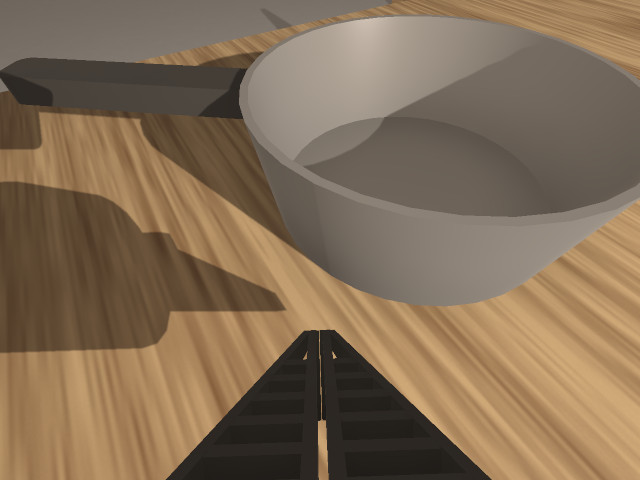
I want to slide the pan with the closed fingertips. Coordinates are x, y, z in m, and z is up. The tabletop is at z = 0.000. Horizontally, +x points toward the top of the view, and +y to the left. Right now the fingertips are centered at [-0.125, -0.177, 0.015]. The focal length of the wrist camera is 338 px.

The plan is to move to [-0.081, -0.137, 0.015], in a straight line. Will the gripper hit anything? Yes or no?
No

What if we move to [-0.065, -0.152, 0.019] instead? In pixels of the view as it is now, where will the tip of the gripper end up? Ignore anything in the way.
[264, 210]
